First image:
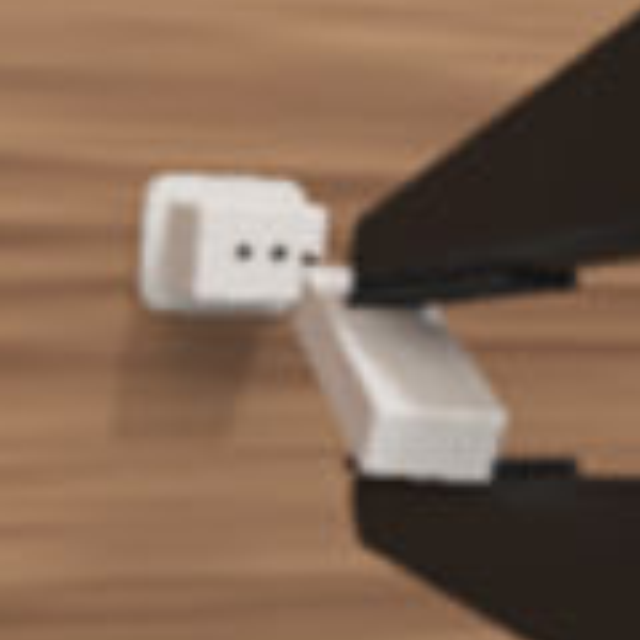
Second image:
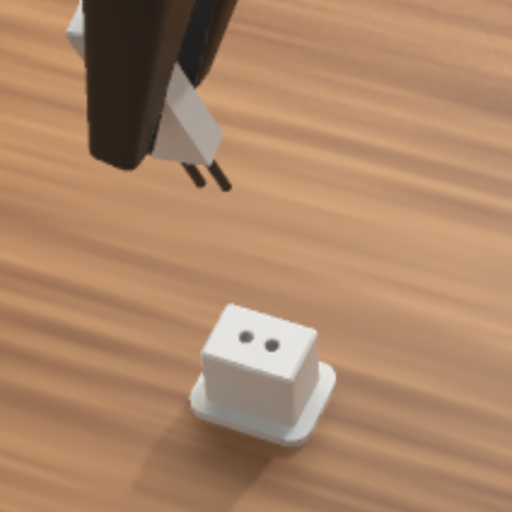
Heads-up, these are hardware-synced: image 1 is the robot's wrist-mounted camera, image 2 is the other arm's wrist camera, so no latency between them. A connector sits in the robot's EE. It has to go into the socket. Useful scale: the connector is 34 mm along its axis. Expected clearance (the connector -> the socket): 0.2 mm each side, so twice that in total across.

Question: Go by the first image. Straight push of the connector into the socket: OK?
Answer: Not yet. Swing the connector's tail end 16° up in the image and 10° farther from the camera, pivoting on its tip. Shift the connector 0.7 mm down in the image and 5.2 mm farther from the camera. Then slide it straight in.
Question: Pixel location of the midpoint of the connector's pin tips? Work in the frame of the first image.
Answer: (330, 261)
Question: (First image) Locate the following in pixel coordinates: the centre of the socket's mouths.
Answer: (262, 254)
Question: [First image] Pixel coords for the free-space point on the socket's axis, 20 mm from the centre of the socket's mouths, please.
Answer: (357, 276)
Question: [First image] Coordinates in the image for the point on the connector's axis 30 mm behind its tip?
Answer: (419, 417)
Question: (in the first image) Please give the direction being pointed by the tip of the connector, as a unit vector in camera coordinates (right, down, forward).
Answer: [-0.02, -0.44, 0.90]
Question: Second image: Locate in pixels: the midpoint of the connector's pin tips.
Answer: (213, 185)
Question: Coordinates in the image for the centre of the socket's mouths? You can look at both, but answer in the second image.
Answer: (258, 341)
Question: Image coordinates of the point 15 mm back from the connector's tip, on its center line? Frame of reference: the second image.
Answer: (167, 116)
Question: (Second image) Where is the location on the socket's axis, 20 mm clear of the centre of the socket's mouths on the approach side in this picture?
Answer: (249, 234)
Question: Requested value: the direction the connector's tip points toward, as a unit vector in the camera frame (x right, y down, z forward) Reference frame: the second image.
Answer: [0.38, 0.57, 0.72]
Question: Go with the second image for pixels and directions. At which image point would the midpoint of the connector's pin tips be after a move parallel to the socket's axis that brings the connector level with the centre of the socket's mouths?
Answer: (227, 320)
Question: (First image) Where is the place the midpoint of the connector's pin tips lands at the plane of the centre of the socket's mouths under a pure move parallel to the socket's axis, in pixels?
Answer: (212, 235)
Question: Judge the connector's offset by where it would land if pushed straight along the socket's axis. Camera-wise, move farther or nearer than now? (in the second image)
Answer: Nearer
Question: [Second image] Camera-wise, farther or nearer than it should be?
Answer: Farther
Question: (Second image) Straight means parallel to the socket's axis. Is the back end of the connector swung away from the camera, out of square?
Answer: No
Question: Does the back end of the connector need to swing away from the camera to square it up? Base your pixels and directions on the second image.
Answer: Yes
